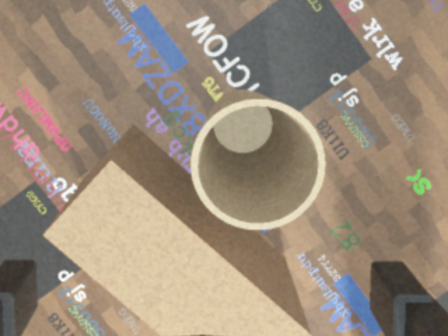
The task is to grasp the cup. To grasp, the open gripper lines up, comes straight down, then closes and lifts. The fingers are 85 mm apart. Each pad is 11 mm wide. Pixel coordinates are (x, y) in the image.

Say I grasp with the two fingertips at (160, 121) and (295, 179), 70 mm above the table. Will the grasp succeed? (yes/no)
no
